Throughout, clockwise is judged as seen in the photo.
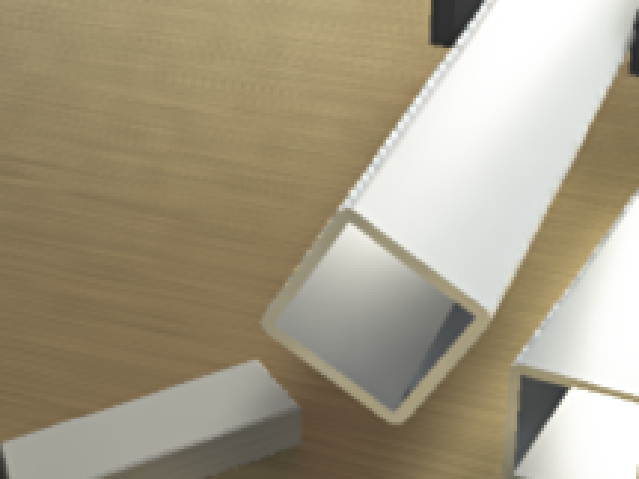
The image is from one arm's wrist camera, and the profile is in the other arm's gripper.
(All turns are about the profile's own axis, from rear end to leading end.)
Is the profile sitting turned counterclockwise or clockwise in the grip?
Clockwise
